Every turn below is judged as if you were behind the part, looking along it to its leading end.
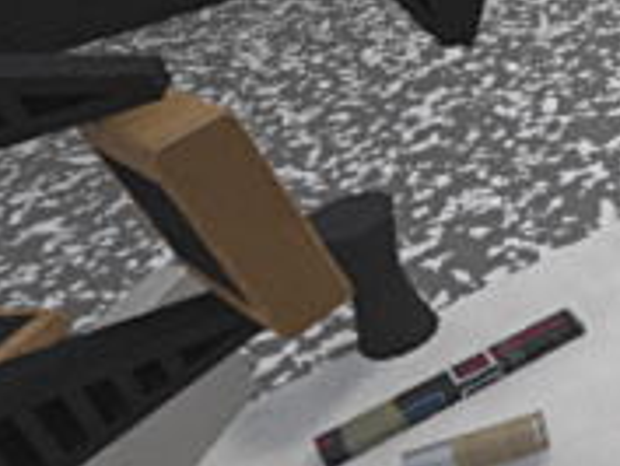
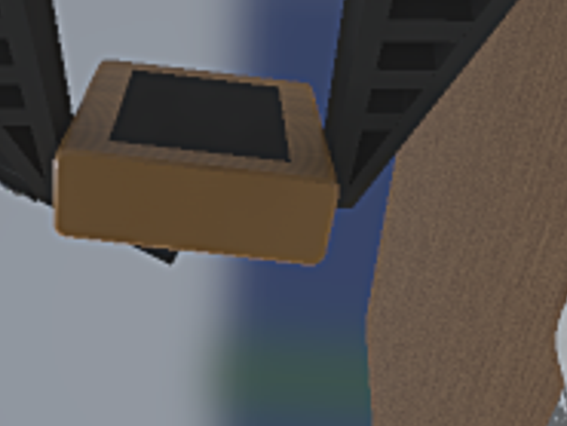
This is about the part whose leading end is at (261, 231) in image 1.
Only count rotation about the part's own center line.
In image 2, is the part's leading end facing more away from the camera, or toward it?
Away

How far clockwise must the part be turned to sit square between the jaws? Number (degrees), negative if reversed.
-6.1
